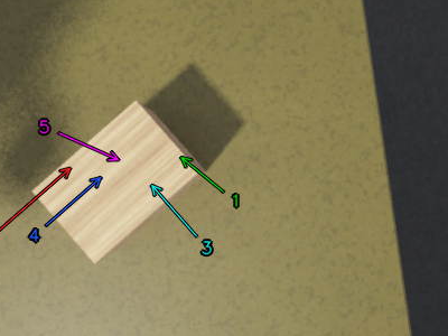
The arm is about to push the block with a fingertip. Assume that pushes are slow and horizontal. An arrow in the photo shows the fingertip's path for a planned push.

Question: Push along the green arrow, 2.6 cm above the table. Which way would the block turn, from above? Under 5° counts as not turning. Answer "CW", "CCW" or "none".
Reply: CCW
